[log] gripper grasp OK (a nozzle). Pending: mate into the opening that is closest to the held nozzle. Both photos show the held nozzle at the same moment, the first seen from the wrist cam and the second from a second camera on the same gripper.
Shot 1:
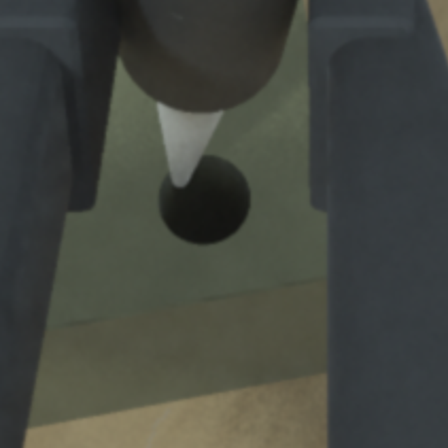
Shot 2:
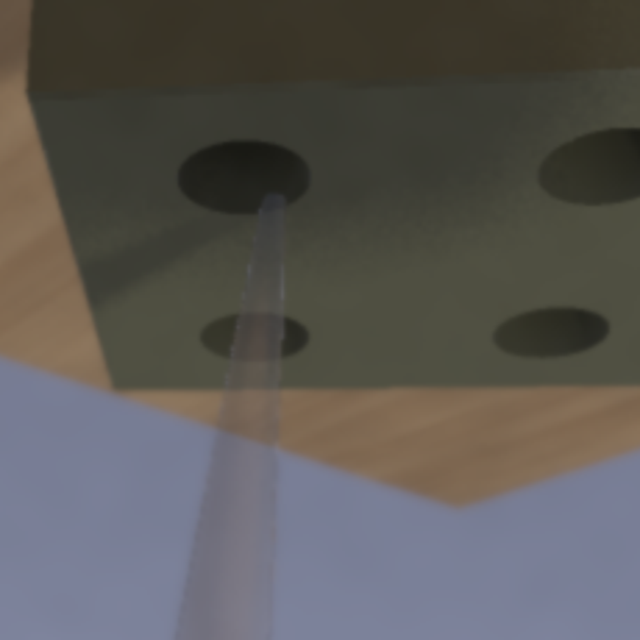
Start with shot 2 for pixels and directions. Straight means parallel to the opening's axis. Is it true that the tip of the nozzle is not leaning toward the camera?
Yes
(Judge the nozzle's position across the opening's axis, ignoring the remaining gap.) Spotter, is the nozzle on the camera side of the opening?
No
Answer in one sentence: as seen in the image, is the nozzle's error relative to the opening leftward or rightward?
Its error is rightward.
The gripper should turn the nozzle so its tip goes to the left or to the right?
So the tip goes to the left.
